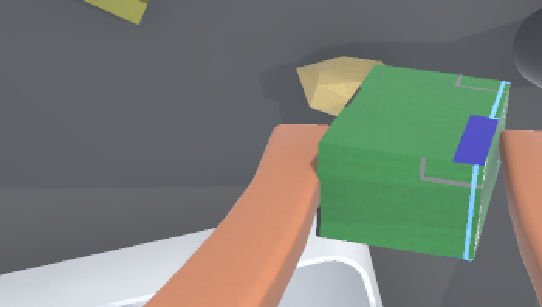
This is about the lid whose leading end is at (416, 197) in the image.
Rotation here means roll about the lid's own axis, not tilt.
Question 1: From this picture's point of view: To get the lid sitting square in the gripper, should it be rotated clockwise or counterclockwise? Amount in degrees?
10° counterclockwise
